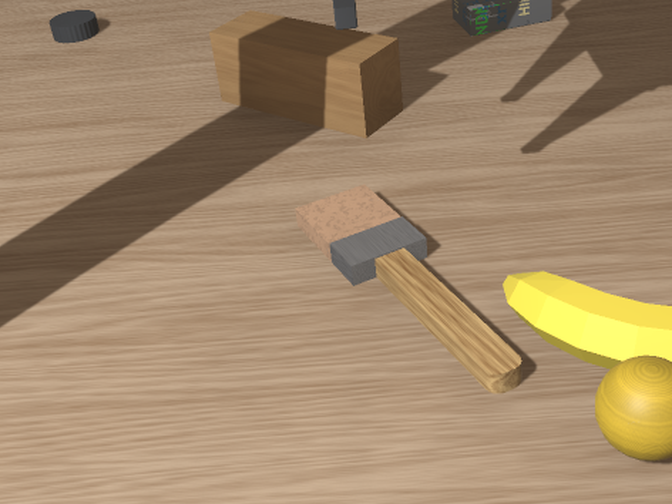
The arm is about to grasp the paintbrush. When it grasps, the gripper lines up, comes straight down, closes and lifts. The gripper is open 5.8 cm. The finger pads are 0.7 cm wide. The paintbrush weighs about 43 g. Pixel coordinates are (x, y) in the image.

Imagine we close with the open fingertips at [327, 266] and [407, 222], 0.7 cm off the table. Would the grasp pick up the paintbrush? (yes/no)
yes
